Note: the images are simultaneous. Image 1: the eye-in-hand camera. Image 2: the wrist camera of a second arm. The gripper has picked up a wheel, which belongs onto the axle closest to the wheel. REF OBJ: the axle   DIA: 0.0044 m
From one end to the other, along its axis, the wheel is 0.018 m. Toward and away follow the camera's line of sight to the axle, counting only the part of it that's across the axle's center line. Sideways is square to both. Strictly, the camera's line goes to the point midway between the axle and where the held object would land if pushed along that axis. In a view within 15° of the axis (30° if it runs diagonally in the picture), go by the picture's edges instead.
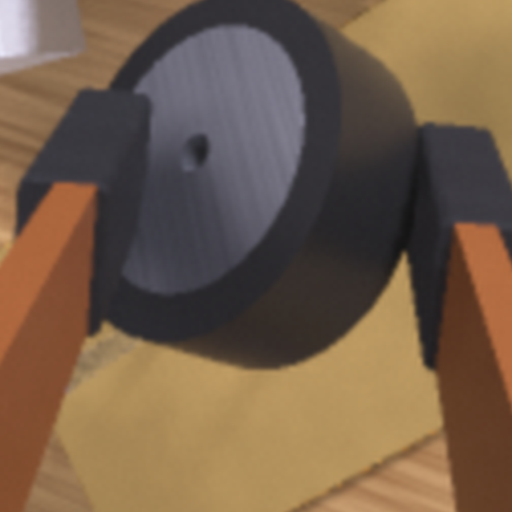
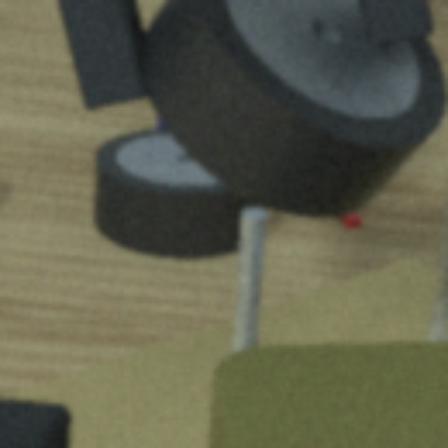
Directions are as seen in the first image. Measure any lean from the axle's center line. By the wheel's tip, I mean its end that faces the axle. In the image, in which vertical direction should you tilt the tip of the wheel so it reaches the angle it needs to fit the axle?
Up

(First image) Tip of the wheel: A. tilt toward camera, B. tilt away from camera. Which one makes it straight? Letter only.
B

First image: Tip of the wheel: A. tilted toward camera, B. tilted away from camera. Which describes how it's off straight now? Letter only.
A

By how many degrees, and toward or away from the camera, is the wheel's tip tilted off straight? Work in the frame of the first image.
8 degrees, toward the camera.

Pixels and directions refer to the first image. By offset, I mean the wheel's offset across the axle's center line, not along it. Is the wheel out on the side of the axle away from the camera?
No

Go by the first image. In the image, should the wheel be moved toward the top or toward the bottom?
Bottom
